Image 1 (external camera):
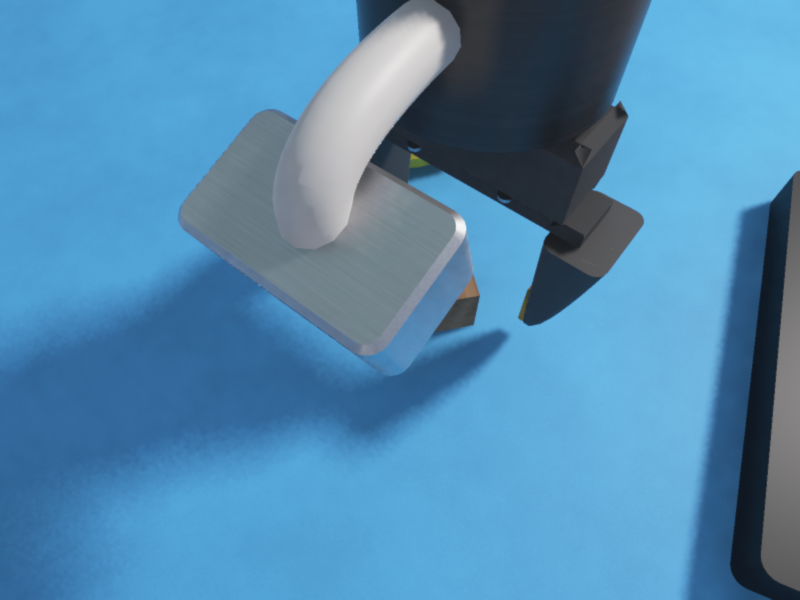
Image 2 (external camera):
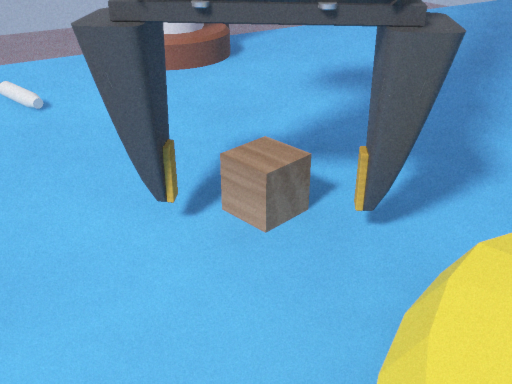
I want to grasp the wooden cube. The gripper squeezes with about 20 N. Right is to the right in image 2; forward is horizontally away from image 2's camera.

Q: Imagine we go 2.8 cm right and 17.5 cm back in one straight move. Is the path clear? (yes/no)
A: no
